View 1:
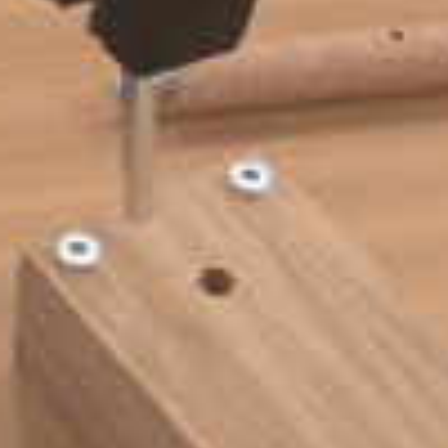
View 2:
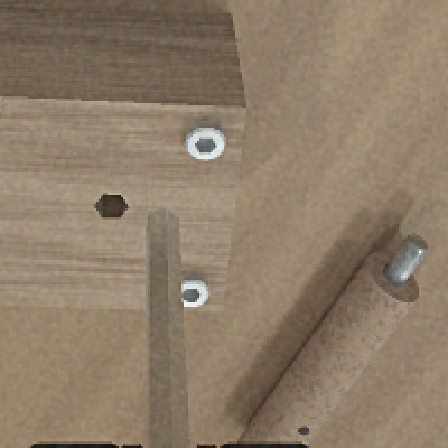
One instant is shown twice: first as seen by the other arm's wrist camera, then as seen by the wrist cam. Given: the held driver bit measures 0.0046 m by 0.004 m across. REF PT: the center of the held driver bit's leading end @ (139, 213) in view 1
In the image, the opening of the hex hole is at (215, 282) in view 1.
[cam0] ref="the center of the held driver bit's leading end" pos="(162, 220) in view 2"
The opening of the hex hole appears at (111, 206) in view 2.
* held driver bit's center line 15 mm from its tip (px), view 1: (138, 133)
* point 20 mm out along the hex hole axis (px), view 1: (232, 172)
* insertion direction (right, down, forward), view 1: [0.00, 0.77, 0.64]
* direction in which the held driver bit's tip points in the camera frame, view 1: [0.09, 0.72, 0.69]
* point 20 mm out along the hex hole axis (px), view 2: (105, 325)
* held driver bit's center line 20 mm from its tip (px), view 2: (165, 343)
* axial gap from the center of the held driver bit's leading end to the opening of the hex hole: 0.0111 m
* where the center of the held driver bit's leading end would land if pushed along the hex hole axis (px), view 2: (161, 161)
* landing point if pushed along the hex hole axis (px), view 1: (132, 272)

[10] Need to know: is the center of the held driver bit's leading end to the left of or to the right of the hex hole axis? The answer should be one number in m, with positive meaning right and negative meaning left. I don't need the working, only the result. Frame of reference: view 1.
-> -0.0110

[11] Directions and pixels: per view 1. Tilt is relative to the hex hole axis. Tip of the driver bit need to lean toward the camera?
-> Yes

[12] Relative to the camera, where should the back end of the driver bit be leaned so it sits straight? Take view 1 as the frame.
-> Away from the camera

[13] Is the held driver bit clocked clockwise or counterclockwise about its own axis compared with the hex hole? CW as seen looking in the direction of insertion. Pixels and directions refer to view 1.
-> counterclockwise

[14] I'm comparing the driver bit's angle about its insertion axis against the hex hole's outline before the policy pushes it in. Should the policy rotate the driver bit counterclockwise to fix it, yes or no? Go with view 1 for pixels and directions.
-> No.
